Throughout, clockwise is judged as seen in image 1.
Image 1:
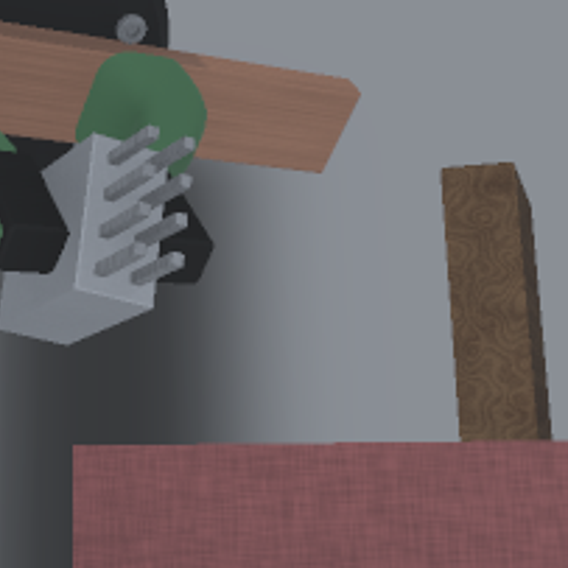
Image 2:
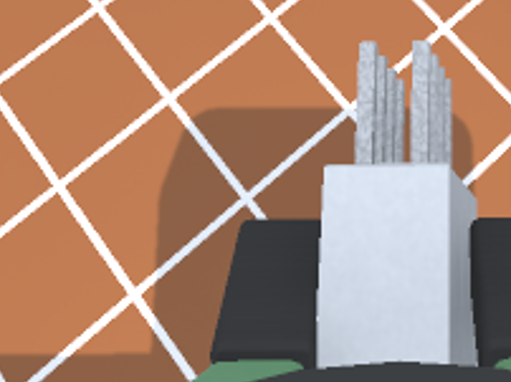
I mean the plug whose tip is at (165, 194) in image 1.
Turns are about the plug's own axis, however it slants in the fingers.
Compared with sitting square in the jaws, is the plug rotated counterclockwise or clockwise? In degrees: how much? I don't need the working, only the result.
Clockwise, 9.8°
